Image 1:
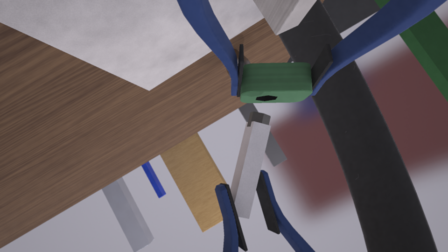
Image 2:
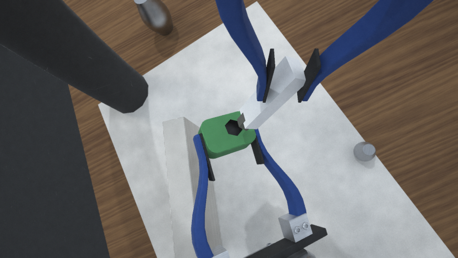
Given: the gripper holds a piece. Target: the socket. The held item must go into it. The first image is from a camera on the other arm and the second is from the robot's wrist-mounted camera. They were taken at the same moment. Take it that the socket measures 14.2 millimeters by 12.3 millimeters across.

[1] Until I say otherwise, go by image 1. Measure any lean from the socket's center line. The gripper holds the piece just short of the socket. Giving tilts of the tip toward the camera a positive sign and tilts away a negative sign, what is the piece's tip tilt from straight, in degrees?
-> +2°
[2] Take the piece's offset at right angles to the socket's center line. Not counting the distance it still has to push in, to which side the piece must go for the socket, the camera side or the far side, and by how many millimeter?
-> To the far side, 3.0 mm.
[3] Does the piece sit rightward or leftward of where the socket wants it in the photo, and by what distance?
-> Leftward, 3.7 mm
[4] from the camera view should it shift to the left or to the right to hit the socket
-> to the right
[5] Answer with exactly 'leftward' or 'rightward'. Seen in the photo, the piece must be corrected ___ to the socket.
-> rightward
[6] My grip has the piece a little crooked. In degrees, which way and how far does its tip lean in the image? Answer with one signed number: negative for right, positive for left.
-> -15°
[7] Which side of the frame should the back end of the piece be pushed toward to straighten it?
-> Right
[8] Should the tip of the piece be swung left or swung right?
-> It should be swung left.
